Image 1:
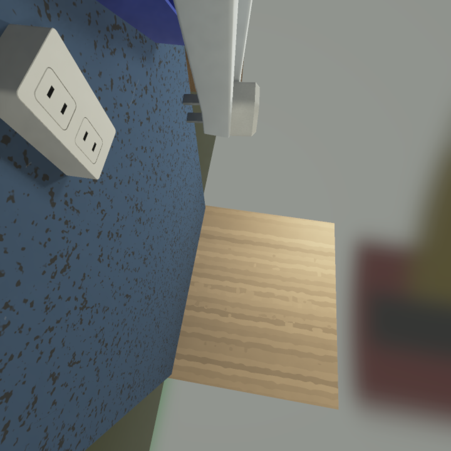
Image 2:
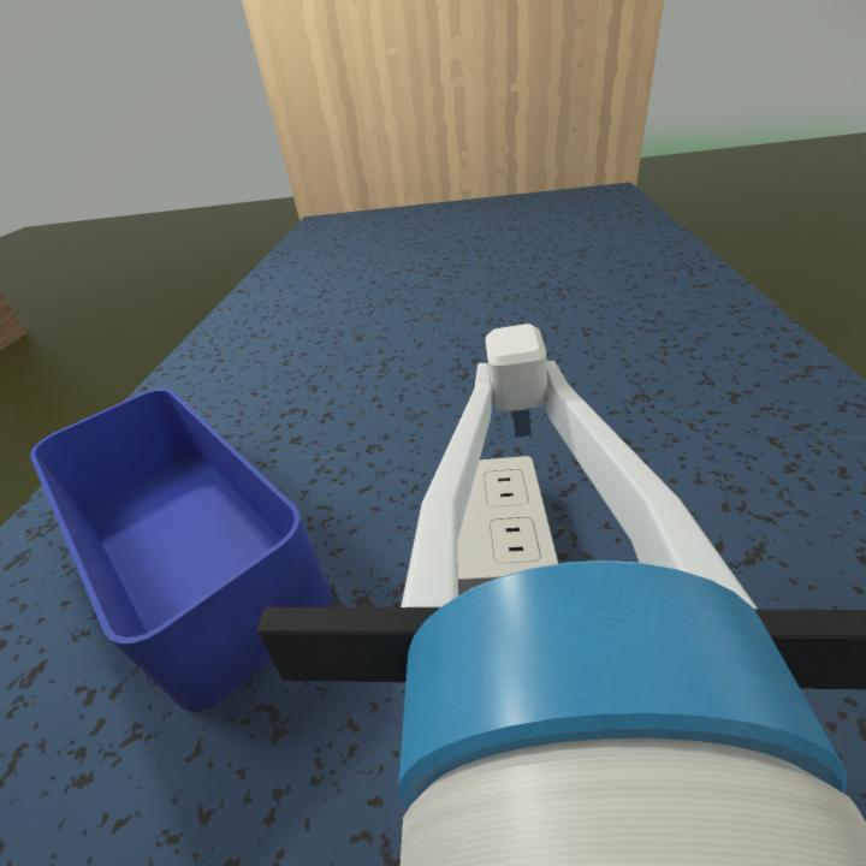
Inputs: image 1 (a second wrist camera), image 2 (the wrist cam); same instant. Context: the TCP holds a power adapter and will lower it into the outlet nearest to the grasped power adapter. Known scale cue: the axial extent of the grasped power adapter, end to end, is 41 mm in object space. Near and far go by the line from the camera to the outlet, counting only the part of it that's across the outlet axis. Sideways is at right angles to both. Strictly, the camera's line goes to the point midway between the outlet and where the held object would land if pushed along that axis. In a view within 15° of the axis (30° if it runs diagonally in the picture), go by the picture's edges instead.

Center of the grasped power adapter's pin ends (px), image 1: [185, 108]
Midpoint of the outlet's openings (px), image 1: [57, 100]
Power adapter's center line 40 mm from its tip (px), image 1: [256, 110]
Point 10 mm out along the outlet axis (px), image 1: [73, 102]
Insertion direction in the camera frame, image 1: [-0.99, -0.14, 0.06]
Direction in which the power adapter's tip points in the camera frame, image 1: [-1.00, -0.06, 0.07]
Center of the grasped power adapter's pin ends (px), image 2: [521, 426]
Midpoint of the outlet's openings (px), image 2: [514, 539]
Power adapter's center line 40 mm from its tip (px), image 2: [514, 341]
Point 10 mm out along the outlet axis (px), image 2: [514, 526]
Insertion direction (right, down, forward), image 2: [0.11, 0.77, 0.62]
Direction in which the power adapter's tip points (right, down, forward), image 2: [0.19, 0.74, 0.64]
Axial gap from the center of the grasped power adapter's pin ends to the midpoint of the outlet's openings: 81.3 mm
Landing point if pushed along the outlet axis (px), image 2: [518, 549]
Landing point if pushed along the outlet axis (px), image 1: [49, 93]

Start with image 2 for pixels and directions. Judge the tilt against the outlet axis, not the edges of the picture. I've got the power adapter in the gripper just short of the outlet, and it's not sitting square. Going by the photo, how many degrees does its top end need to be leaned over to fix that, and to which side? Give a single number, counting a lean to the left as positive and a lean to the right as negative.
-4°

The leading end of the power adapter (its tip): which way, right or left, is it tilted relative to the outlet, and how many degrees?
Right, 4°

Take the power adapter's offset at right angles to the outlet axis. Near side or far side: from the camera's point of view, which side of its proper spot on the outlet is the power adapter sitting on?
Near side

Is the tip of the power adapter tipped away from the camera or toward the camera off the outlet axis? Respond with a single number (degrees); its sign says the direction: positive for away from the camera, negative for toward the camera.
+3

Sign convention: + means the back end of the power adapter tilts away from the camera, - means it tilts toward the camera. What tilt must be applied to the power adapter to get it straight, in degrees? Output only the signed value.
+3

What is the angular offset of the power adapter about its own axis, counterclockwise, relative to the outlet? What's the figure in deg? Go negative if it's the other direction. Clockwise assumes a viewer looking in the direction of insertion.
-2

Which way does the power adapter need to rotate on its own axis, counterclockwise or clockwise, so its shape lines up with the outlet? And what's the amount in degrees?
Counterclockwise, 2°
